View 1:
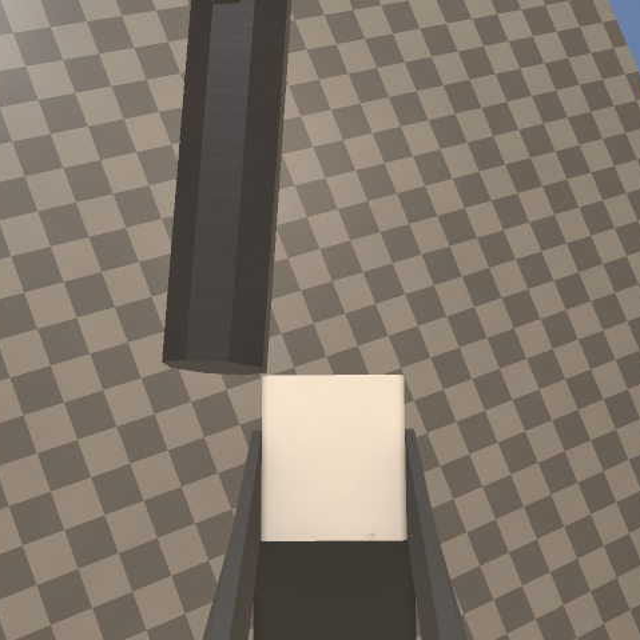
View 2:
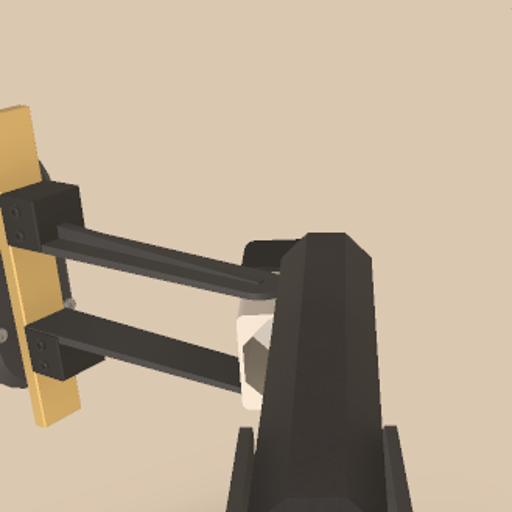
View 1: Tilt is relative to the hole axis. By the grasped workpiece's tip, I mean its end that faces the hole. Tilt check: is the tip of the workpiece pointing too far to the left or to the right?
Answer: left
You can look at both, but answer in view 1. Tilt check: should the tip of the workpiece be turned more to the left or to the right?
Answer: right
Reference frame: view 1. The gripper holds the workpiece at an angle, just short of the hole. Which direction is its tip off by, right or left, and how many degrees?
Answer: Left, 4 degrees
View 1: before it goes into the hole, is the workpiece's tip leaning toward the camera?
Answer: no
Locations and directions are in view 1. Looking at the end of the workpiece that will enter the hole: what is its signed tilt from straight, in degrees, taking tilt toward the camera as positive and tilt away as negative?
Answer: -2°
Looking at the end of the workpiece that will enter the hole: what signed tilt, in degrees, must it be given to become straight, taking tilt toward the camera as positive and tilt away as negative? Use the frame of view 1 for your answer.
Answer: 2°
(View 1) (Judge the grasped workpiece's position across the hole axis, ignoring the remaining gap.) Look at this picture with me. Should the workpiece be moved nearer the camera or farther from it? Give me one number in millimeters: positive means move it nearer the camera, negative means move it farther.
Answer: +12.5 mm
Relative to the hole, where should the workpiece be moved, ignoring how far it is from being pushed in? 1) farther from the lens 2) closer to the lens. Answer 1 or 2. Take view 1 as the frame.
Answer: 2
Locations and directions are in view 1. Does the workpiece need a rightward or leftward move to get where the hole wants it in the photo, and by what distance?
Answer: Rightward, 26.9 mm
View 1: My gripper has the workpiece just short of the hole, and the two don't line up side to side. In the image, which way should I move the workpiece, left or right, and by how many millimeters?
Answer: Right, 26.9 mm
